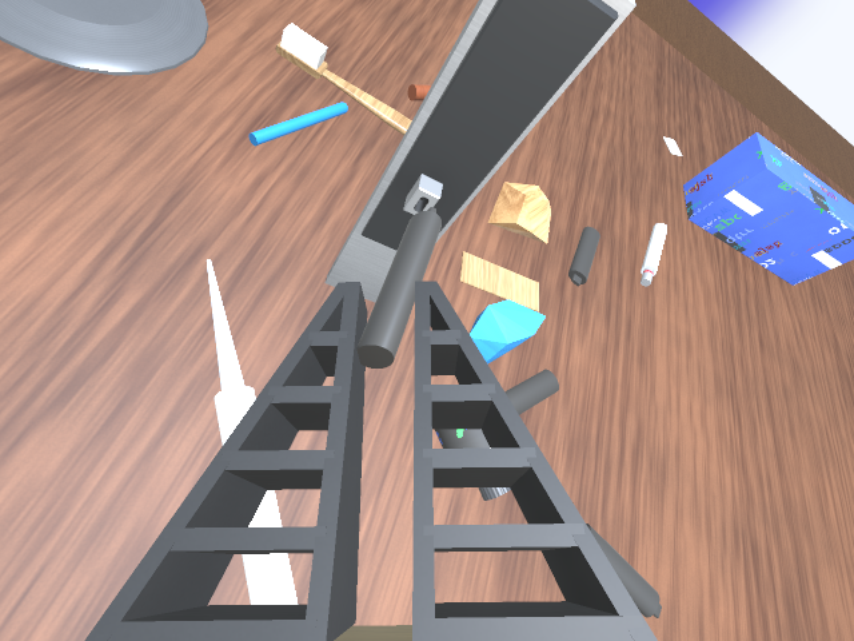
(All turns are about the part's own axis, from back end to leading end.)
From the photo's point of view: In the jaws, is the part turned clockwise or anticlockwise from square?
clockwise

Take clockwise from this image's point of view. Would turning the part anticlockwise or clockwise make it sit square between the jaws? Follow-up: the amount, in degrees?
33 deg anticlockwise

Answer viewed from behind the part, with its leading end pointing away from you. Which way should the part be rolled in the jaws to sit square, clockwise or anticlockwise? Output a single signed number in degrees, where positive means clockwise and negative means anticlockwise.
-33

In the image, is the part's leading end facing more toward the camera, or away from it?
away

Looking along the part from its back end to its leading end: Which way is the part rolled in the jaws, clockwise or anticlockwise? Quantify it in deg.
33 deg clockwise
